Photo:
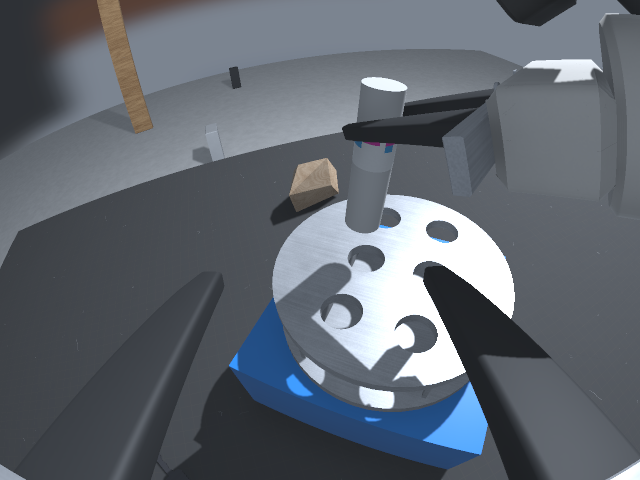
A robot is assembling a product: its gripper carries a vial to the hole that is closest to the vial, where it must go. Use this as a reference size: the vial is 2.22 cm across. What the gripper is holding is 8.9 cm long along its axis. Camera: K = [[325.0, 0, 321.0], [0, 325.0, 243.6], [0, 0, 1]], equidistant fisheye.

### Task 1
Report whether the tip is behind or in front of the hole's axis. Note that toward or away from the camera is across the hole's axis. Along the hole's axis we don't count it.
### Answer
behind

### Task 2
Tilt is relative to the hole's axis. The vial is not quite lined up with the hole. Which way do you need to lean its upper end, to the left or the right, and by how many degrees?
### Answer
To the left, 7°

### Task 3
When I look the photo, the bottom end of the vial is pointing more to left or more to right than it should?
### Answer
left

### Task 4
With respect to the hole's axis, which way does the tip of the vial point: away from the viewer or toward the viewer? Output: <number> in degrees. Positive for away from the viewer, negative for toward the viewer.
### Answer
0
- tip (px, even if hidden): (362, 222)
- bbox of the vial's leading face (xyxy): [346, 212, 377, 233]
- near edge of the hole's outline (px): (365, 272)
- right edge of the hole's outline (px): (385, 258)
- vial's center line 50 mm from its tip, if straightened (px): (363, 151)
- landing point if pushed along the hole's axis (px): (361, 255)
